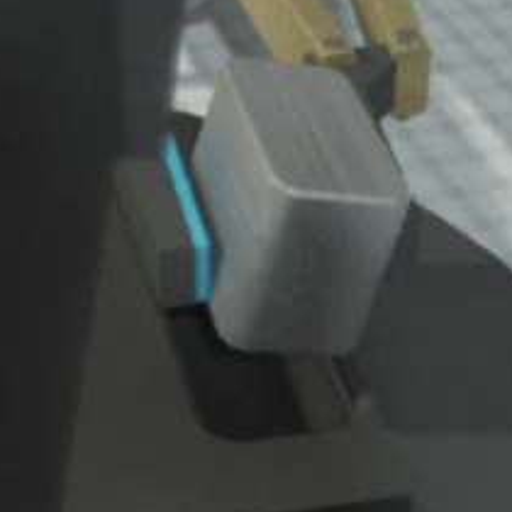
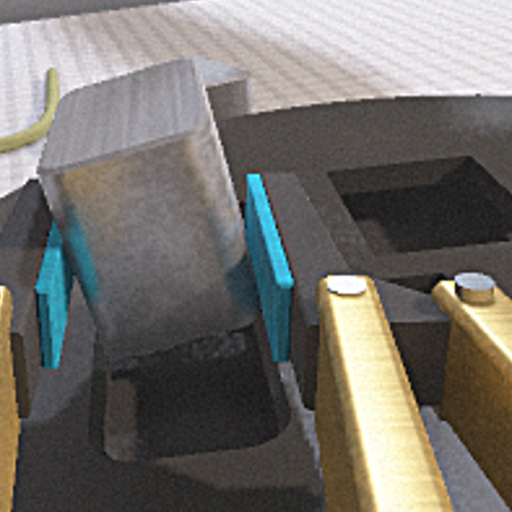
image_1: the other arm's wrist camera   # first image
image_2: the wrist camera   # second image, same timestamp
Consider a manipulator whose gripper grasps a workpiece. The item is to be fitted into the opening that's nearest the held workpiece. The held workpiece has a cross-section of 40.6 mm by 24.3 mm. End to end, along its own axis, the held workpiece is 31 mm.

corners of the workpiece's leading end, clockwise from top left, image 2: (118, 249), (238, 216), (261, 324), (109, 364)
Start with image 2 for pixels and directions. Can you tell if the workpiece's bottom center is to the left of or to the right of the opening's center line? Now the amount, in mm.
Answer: 1.1 mm right
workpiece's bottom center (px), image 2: (180, 282)
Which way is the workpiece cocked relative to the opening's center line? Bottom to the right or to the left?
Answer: right
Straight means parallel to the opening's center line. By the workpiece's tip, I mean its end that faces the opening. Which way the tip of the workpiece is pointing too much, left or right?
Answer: It points too much to the right.
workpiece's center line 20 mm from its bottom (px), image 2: (145, 172)
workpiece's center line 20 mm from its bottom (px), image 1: (295, 178)
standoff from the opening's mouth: 15.2 mm
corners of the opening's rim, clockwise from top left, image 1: (155, 265), (294, 251), (369, 416), (212, 437)
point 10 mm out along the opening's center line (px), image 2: (177, 315)
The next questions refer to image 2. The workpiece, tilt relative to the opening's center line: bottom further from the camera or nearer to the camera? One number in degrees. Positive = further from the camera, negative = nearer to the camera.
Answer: 0
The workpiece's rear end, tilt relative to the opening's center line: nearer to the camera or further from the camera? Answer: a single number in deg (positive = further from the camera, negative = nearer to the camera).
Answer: 0
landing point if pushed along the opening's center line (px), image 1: (253, 344)
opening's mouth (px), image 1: (256, 337)
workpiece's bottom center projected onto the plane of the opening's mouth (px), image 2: (189, 361)
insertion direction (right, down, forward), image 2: [0.09, 0.90, 0.42]
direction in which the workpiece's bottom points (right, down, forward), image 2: [0.27, 0.87, 0.42]
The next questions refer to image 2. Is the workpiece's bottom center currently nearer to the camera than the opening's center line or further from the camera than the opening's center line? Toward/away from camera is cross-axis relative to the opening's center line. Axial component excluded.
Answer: further
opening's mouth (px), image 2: (183, 366)
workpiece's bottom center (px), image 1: (262, 275)
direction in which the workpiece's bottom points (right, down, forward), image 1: [-0.28, 0.89, 0.35]
